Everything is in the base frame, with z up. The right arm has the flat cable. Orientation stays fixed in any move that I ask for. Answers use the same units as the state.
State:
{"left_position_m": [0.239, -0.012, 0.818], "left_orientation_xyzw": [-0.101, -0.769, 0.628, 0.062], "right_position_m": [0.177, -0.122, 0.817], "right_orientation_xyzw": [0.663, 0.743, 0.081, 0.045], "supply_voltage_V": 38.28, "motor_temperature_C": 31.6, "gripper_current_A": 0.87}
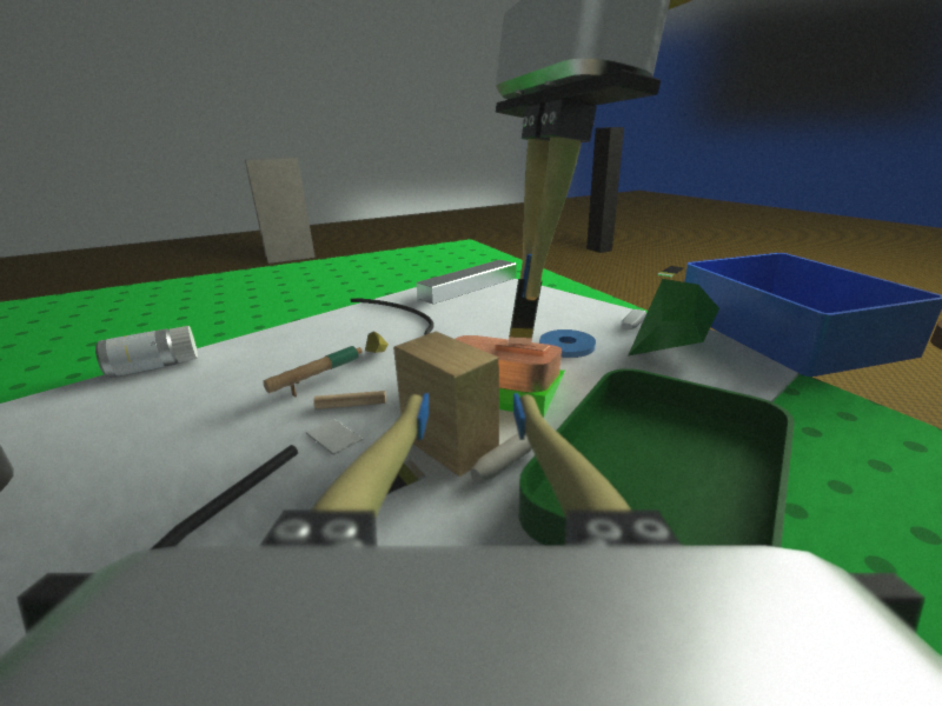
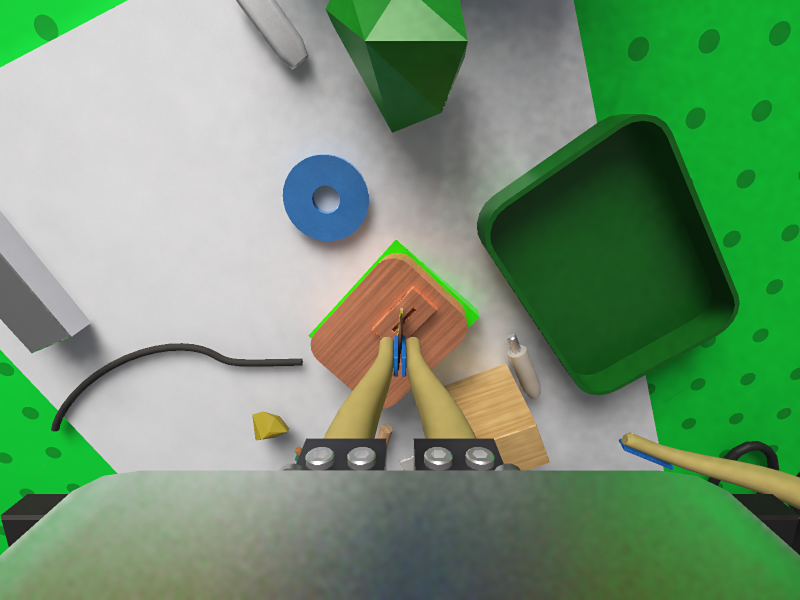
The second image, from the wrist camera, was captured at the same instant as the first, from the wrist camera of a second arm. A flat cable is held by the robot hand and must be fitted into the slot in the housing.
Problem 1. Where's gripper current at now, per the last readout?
0.87 A
